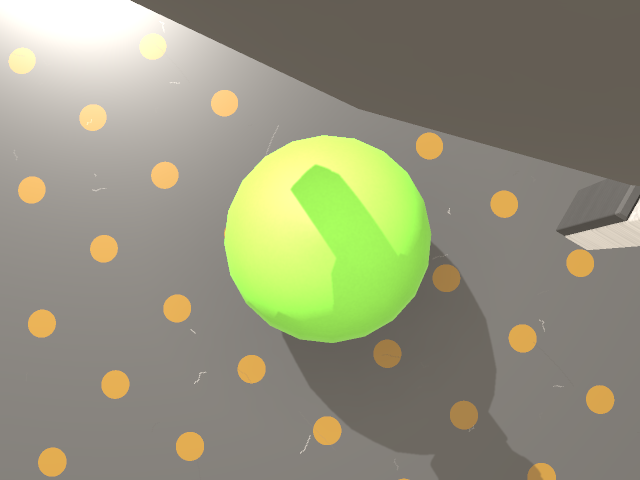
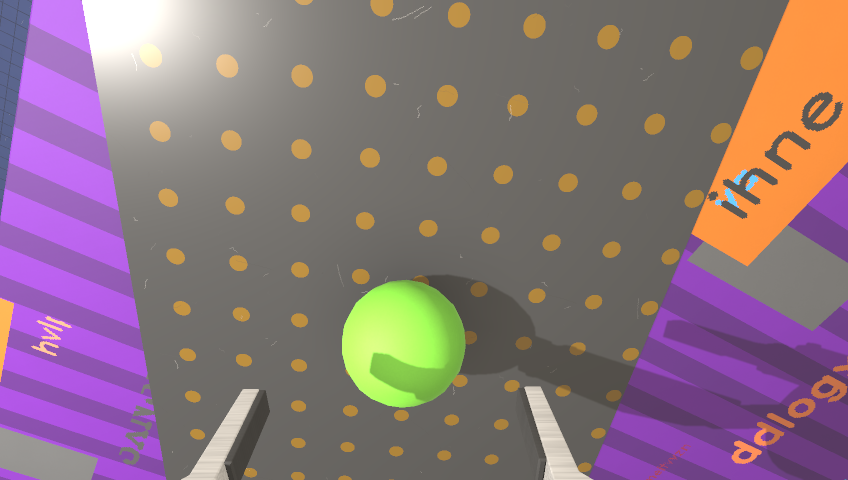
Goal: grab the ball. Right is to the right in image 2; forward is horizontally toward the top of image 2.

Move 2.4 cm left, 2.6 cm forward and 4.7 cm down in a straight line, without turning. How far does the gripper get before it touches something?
All the way
